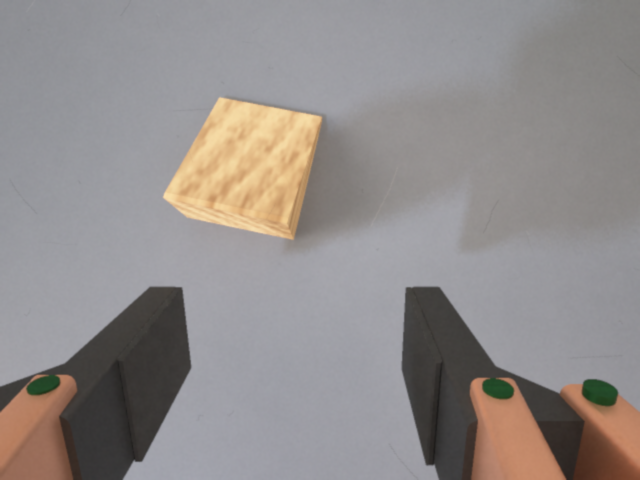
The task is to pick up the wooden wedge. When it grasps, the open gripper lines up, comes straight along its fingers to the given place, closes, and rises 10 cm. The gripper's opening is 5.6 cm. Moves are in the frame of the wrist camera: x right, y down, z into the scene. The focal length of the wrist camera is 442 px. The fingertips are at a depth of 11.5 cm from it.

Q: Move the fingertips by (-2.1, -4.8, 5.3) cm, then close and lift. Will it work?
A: Yes

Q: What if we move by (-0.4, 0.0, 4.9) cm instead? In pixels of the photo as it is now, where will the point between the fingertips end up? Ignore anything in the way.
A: (292, 302)

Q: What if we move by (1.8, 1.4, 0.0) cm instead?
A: (363, 383)
